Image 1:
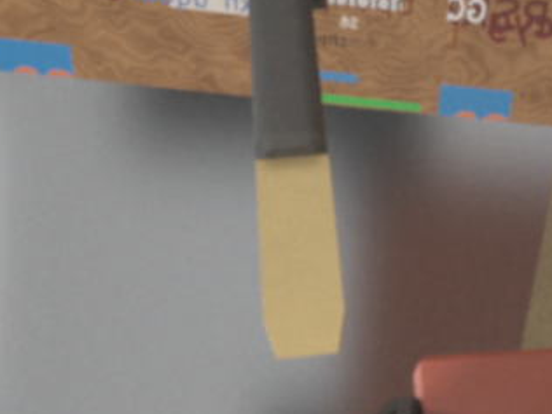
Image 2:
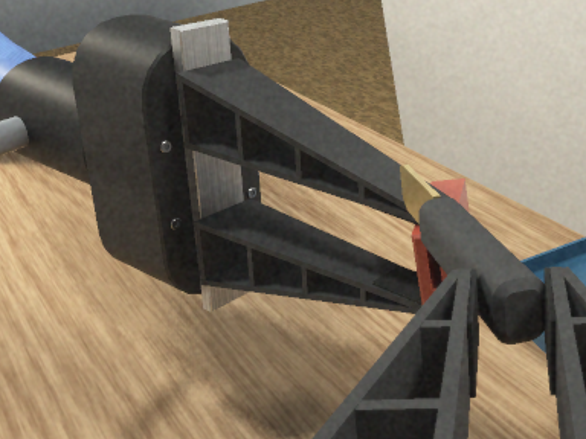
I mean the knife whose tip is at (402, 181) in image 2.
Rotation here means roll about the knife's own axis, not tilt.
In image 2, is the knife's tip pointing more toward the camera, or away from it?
away
